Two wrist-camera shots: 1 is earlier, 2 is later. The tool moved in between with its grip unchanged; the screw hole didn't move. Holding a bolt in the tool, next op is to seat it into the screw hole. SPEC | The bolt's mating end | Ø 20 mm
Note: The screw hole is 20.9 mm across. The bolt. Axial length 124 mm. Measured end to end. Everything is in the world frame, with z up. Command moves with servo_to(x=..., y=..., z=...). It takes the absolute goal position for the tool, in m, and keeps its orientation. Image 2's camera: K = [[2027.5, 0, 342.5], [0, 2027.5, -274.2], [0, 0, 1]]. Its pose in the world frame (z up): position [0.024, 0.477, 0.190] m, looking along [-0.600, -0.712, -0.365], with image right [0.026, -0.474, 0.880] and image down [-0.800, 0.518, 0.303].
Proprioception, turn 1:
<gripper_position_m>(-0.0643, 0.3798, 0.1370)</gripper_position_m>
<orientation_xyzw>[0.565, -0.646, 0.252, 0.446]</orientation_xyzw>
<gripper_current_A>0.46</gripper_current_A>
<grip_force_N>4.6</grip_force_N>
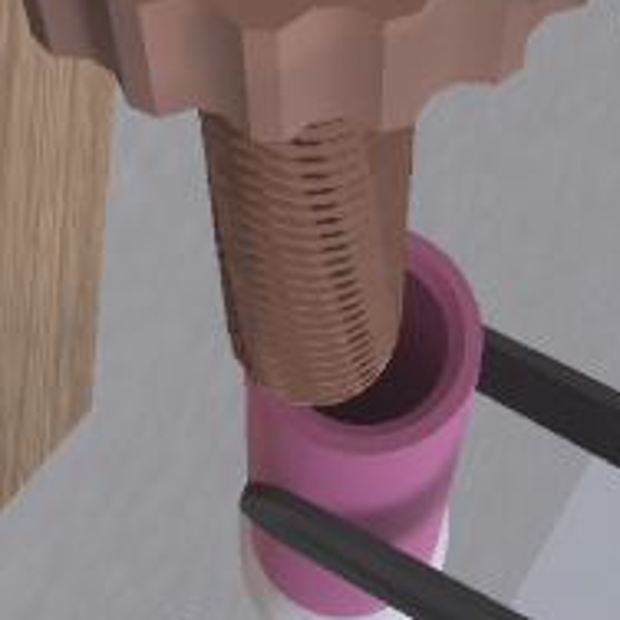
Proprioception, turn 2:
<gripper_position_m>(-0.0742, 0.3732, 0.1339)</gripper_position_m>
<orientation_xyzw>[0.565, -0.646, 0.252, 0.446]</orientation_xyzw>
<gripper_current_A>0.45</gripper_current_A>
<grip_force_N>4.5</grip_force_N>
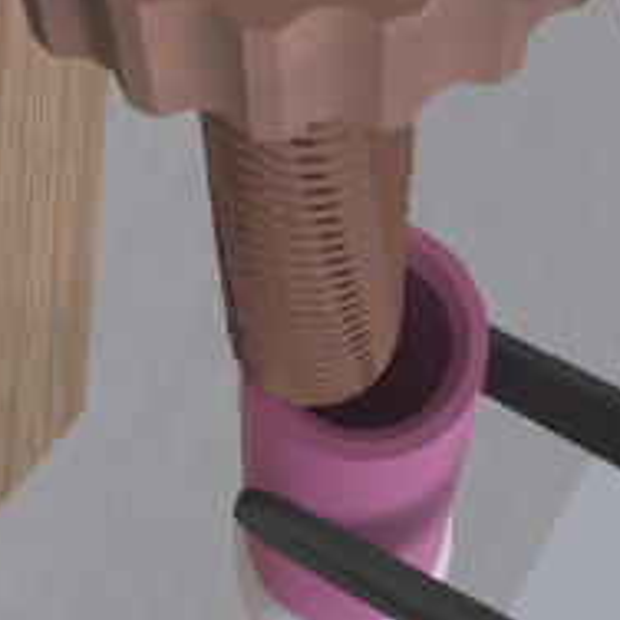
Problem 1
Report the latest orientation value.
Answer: [0.565, -0.646, 0.252, 0.446]

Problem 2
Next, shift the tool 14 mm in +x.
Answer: servo_to(x=-0.0602, y=0.3732, z=0.1339)
